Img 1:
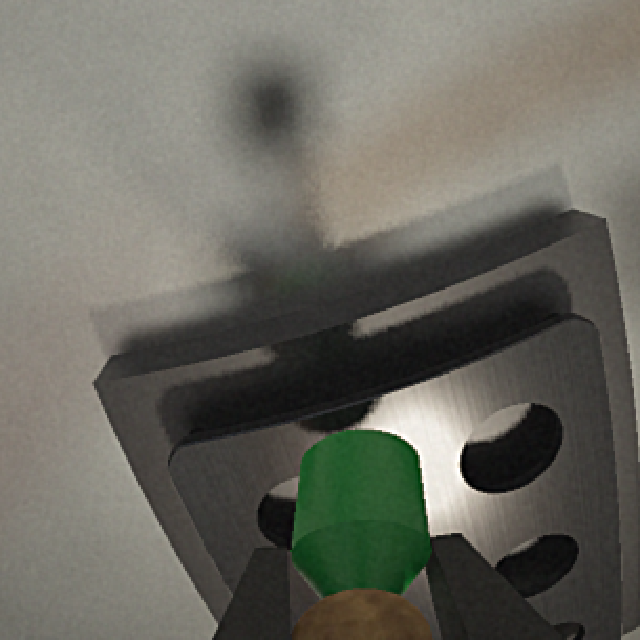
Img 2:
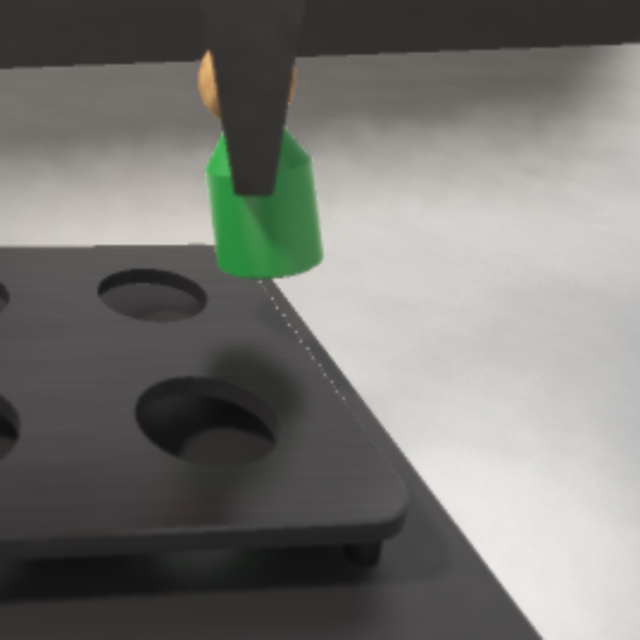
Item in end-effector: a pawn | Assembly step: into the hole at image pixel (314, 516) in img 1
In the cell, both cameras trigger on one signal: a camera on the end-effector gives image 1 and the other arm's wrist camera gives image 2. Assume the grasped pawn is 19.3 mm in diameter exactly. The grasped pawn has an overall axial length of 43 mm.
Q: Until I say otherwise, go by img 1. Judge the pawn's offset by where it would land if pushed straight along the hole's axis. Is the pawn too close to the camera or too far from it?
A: Too close
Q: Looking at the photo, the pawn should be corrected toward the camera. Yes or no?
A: No
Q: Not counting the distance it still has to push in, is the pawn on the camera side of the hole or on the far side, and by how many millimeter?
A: On the camera side, 21 mm.
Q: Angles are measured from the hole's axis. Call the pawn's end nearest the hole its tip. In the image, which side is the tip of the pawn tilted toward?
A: Right
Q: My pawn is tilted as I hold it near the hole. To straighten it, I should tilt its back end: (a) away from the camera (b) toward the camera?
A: b
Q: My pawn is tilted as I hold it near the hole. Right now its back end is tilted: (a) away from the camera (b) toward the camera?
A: a
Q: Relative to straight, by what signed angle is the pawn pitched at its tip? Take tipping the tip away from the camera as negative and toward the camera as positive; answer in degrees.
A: +12°
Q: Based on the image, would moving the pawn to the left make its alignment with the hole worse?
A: No
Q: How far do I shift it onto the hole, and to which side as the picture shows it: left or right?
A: 9 mm to the left
